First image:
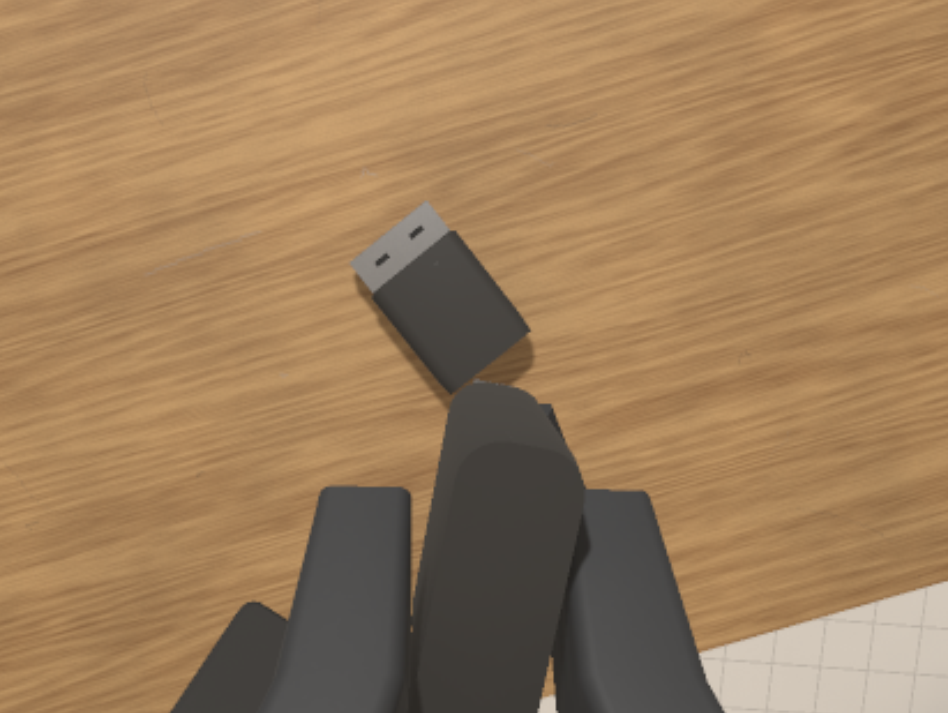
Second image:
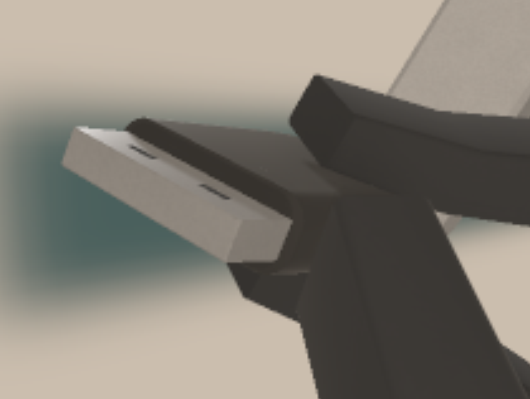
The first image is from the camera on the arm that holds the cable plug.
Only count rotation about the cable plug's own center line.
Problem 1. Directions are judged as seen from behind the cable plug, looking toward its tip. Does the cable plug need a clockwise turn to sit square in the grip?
no
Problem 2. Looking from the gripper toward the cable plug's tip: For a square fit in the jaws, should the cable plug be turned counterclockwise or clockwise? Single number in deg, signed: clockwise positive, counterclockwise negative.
-10
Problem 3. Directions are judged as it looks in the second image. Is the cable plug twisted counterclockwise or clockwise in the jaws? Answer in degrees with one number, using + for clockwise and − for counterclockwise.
-10
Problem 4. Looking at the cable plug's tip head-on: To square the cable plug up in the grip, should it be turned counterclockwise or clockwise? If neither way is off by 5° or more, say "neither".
clockwise
